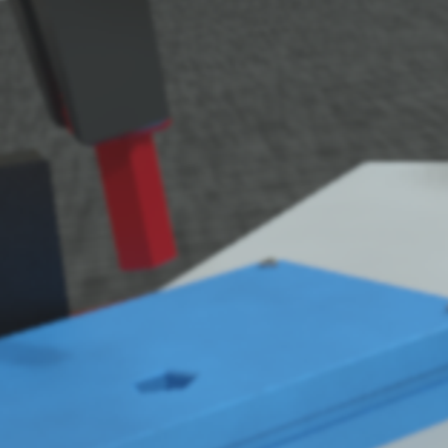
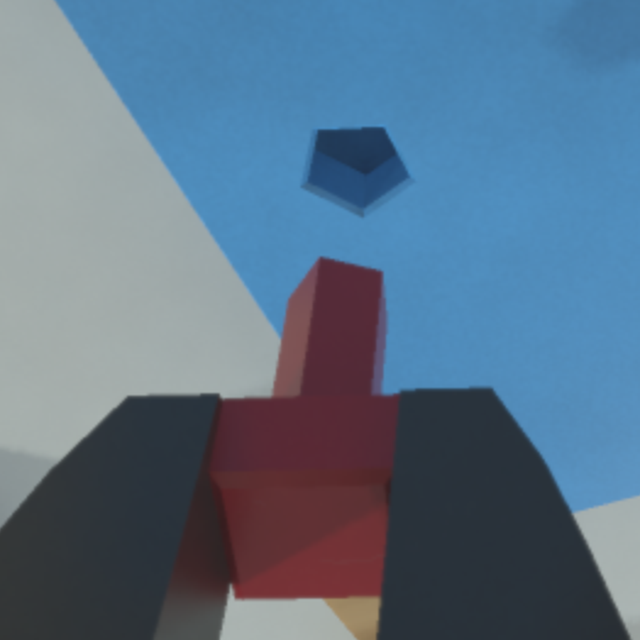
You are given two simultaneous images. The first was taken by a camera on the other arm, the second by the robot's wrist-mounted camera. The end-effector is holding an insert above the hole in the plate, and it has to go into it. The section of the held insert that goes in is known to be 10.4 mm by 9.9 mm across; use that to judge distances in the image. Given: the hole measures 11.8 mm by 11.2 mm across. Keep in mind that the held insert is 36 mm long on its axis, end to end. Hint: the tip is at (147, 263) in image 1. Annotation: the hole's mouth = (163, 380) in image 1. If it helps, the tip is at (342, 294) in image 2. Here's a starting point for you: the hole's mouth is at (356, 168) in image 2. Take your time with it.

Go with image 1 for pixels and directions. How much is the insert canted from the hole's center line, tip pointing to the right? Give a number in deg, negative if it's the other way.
4
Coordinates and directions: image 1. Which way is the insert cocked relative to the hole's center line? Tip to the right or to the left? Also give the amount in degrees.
right, 4°
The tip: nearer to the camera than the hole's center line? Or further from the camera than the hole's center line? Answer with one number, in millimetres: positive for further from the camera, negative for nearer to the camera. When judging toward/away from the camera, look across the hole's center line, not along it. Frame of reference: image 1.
0
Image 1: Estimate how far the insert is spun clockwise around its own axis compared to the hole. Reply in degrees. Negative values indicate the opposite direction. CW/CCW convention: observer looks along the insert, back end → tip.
20
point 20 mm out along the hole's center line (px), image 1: (149, 274)
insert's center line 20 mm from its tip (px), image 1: (124, 155)
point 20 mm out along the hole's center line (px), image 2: (344, 283)
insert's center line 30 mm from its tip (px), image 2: (317, 498)
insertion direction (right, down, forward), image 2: [-0.01, -0.70, 0.72]
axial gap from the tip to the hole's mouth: 22 mm
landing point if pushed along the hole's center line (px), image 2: (355, 167)
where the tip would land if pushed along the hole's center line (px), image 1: (162, 381)
